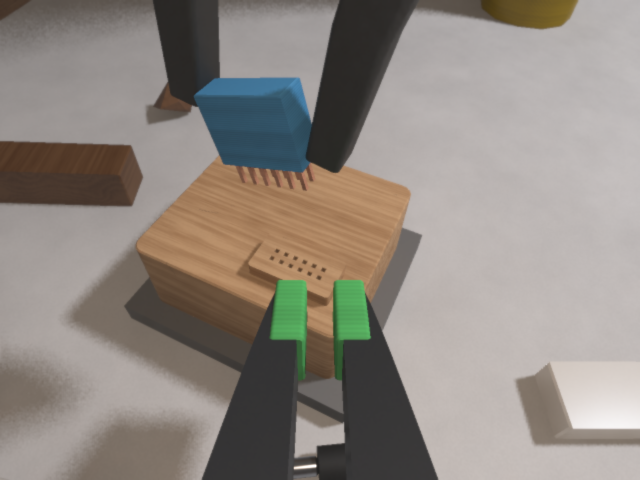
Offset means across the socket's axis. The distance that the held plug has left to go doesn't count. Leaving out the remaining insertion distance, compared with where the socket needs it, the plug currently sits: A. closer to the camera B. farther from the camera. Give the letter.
A
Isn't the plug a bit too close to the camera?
Yes
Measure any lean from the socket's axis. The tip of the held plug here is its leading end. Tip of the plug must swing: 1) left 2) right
1
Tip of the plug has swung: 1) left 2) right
2
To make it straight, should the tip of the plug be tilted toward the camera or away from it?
The tip should be tilted 9.2° away from the camera.
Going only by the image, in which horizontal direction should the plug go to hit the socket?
Rightward
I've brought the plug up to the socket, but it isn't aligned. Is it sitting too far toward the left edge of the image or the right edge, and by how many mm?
The left edge, 4.7 mm
